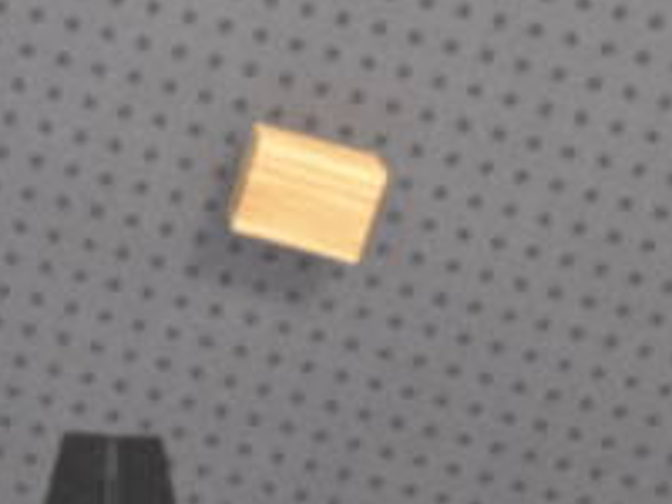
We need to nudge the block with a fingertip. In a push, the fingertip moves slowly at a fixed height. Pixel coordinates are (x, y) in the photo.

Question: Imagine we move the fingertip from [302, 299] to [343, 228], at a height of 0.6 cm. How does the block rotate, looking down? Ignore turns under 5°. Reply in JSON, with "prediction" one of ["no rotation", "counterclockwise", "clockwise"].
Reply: {"prediction": "counterclockwise"}
